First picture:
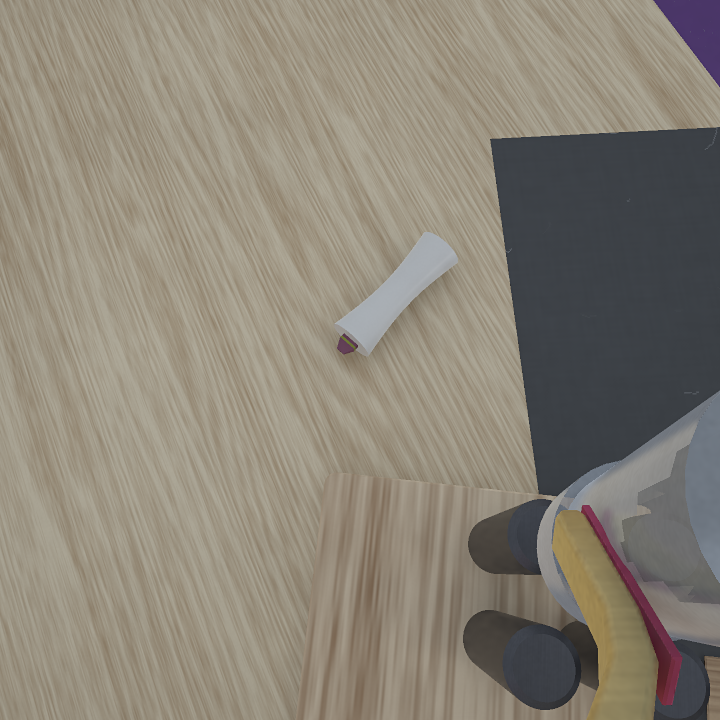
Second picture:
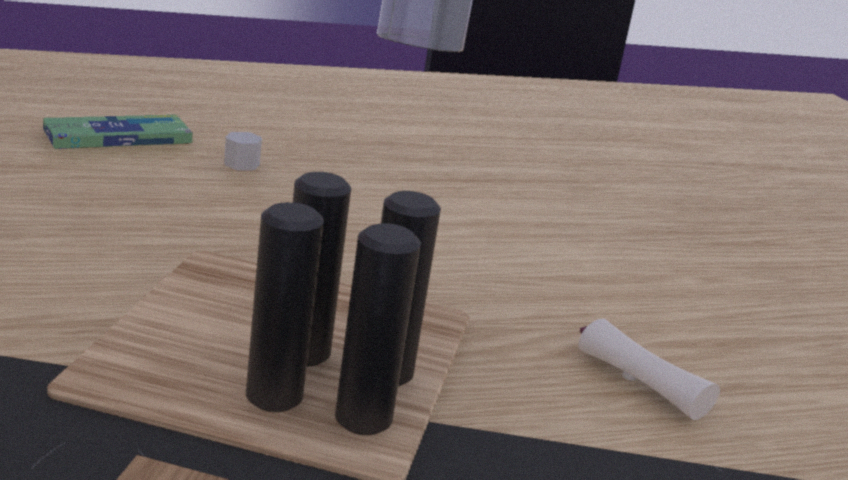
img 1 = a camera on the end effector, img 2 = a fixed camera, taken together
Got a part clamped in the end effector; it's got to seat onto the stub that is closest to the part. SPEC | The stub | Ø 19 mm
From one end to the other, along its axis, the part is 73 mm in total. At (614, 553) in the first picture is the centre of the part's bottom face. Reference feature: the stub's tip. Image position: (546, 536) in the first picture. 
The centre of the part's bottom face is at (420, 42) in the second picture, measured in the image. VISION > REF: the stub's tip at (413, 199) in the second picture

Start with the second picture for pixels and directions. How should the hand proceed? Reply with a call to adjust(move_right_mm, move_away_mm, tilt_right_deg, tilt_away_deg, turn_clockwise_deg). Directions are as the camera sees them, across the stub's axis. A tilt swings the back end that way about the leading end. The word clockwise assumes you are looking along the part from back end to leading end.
adjust(5.1, -2.6, -2, -7, 0)
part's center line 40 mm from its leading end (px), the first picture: (694, 536)
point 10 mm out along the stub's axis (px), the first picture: (557, 534)
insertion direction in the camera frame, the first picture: [0.01, 0.31, 0.95]
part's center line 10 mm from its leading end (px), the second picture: (425, 9)
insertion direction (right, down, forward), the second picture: [-0.14, 0.90, 0.40]
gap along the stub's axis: 51.0 mm
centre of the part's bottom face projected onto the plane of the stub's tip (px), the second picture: (398, 194)
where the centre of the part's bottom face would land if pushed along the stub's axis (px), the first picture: (539, 558)
